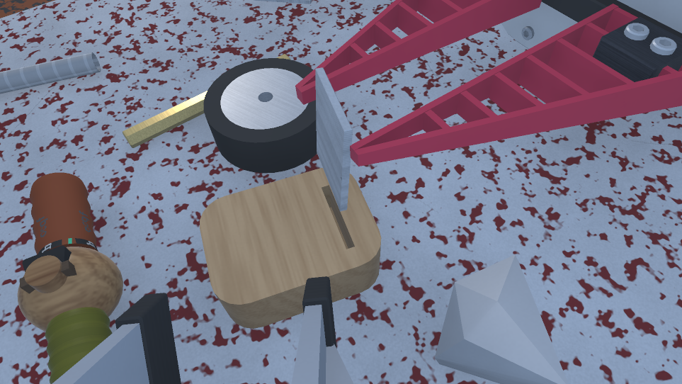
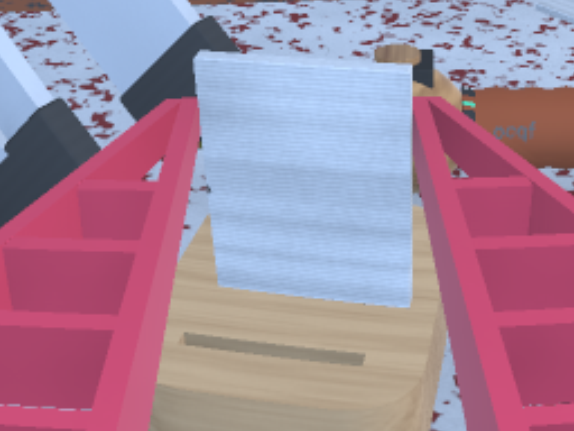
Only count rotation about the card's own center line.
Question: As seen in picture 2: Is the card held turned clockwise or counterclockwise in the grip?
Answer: clockwise

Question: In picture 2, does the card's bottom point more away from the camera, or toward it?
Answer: away

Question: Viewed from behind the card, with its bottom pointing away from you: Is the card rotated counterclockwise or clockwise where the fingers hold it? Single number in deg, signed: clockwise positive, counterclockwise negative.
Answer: +14.2

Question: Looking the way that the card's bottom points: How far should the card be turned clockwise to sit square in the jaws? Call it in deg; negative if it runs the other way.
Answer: -14.2

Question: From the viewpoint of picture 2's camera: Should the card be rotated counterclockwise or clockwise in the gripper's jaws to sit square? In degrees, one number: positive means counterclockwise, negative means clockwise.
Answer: +14.2
